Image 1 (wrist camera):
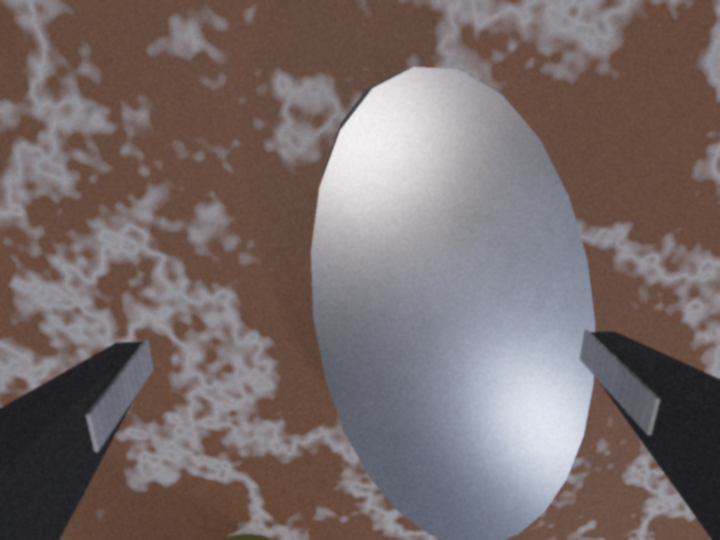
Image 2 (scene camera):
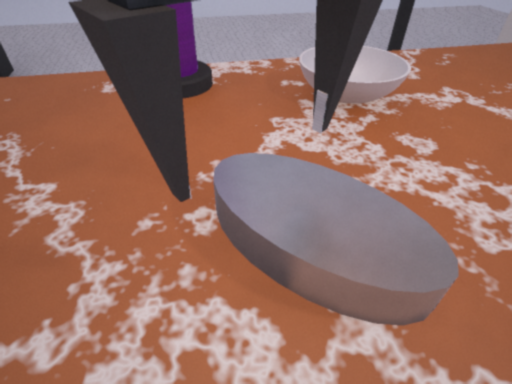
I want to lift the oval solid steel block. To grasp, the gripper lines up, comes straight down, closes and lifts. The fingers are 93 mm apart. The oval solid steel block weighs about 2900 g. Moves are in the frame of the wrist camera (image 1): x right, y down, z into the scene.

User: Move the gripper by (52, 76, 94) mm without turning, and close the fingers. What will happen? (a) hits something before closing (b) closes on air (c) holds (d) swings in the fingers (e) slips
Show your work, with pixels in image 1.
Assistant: Open fingertips: (378, 500) and (602, 492)
Their height above the table: 12 mm
Way in: clear.
The fingers overlap it by 22 mm from their tips.
They meet a corner or a slope.
That's too steep for friction to hold.
Answer: e
